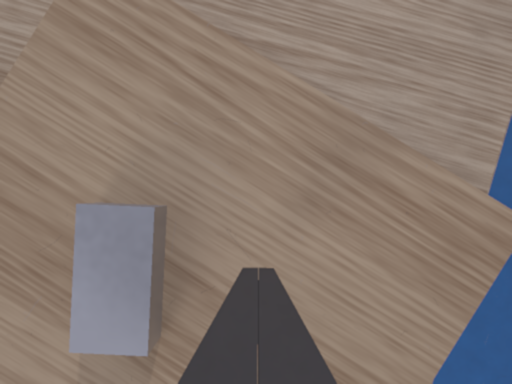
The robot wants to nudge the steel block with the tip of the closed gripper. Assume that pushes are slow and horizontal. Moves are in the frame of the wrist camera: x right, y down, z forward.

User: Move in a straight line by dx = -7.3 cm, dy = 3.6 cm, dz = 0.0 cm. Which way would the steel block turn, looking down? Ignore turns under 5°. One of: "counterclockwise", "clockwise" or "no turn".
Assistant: clockwise

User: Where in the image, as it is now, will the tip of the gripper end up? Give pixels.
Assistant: [95, 353]
